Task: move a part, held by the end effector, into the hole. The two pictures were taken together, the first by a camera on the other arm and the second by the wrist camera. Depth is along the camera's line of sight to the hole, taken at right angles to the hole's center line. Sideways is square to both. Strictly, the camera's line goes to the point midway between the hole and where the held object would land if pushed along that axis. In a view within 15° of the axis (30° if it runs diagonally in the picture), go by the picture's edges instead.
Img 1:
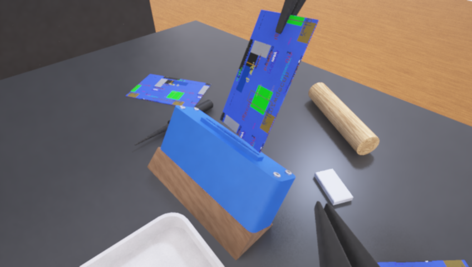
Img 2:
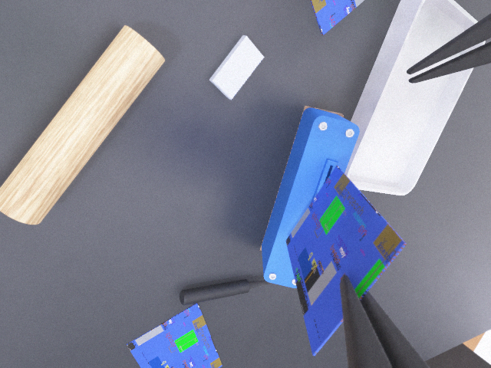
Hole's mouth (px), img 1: (230, 135)
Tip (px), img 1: (237, 134)
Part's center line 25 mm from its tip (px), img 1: (250, 102)
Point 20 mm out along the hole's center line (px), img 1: (241, 109)
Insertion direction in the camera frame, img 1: [-0.38, 0.88, 0.28]
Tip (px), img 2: (310, 204)
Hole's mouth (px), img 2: (316, 209)
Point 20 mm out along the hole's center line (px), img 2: (323, 223)
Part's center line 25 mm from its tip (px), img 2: (319, 224)
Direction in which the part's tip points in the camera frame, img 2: [0.01, -0.35, 0.94]
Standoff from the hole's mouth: 1.8 mm
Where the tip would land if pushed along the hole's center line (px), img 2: (310, 203)
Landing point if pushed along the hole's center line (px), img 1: (237, 136)
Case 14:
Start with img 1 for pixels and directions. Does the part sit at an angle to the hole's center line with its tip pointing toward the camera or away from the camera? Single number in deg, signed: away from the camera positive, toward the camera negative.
0
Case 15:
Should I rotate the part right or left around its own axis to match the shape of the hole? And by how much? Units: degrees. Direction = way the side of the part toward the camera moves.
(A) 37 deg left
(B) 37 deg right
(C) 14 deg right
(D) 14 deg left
C
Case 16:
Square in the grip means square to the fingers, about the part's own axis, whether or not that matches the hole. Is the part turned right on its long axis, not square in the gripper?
No
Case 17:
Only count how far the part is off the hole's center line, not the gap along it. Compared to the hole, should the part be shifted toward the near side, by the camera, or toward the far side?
Toward the near side, 2.4 mm.
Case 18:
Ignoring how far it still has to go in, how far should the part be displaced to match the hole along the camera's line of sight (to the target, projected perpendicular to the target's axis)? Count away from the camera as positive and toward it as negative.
-2.4 mm
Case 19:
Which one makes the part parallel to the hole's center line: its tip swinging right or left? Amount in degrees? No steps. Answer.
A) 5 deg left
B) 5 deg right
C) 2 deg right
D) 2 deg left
D
